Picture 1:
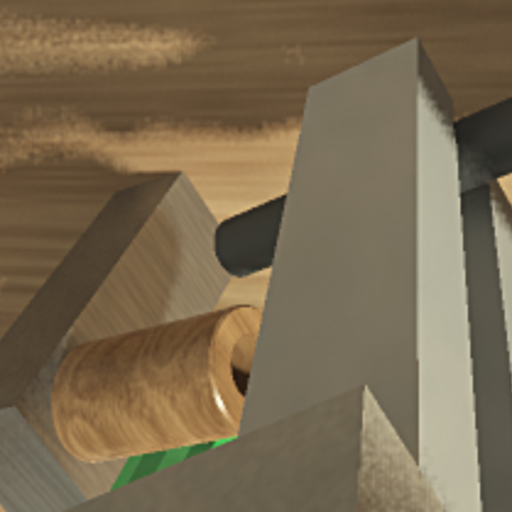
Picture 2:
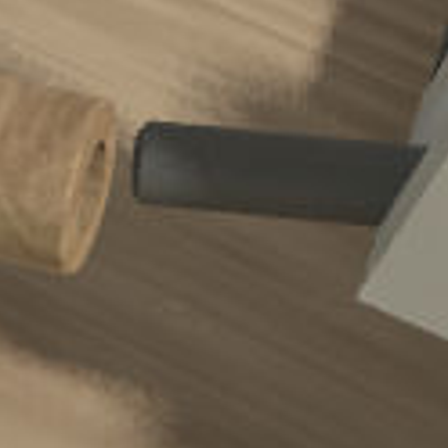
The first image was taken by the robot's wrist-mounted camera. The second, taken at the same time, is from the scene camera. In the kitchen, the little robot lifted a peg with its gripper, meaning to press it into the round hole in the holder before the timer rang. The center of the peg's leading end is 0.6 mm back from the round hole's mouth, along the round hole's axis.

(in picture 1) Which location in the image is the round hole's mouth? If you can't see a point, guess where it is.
[251, 366]
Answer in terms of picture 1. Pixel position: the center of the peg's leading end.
[231, 249]
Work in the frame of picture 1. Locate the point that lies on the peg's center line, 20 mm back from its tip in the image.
[343, 203]
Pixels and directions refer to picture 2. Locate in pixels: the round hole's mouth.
[92, 187]
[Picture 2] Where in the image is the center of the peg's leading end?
[136, 161]
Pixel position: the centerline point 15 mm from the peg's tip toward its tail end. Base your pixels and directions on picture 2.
[298, 177]
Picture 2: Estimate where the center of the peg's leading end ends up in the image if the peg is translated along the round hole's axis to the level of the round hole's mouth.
[130, 160]
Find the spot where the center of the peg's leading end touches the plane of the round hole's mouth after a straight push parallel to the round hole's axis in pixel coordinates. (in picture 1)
[228, 250]
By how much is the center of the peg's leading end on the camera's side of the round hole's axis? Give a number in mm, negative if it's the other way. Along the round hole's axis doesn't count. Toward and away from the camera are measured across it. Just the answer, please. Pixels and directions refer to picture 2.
-14.7
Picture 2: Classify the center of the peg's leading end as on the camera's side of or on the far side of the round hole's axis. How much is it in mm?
Far side, 14.7 mm
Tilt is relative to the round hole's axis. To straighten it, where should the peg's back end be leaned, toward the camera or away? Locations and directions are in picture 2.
It should be leaned toward the camera.
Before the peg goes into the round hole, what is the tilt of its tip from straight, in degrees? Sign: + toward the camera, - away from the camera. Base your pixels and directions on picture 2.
+3°
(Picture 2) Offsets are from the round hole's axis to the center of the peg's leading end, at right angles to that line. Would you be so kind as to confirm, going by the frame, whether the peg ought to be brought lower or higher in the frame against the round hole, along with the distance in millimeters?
Lower, 3.2 mm
